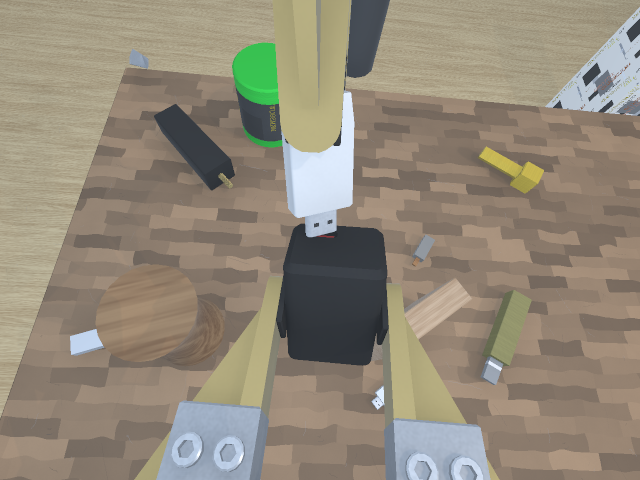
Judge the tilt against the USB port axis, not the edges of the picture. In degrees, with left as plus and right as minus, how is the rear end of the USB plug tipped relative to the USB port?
+3°
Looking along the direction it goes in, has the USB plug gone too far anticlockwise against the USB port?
Yes
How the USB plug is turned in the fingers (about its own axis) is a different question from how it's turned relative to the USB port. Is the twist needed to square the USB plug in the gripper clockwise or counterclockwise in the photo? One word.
clockwise
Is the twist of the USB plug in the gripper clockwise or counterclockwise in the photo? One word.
counterclockwise
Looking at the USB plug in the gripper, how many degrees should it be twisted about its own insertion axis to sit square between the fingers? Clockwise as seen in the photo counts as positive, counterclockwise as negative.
29°
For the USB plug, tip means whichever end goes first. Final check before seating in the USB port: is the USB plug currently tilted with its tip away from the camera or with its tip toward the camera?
It is tilted with its tip 5° toward the camera.
